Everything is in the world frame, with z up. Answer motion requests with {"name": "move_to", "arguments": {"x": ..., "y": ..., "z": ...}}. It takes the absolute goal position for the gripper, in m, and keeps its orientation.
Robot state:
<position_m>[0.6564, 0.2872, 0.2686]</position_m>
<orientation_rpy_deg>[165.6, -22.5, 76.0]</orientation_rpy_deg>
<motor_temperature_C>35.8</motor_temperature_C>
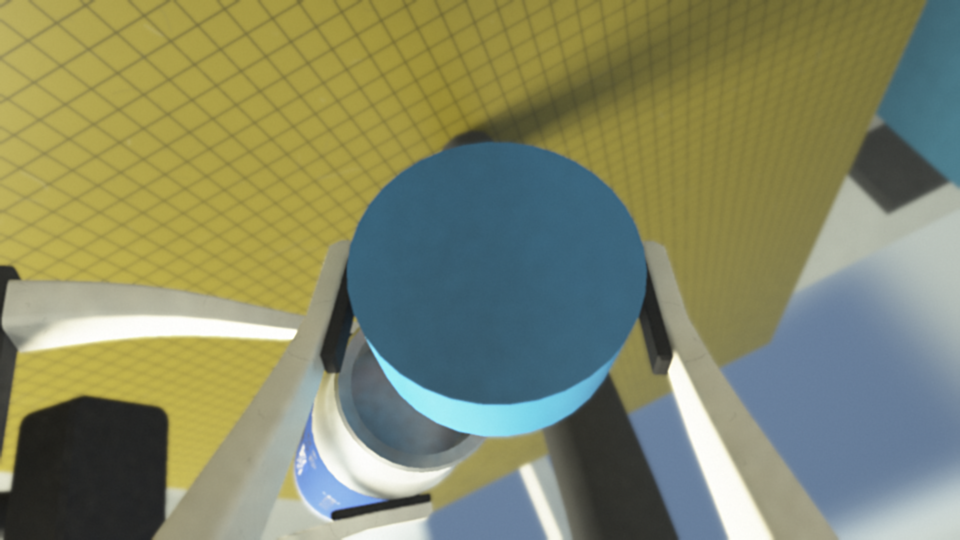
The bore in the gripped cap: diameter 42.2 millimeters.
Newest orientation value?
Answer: [165.6, -22.5, 76.0]
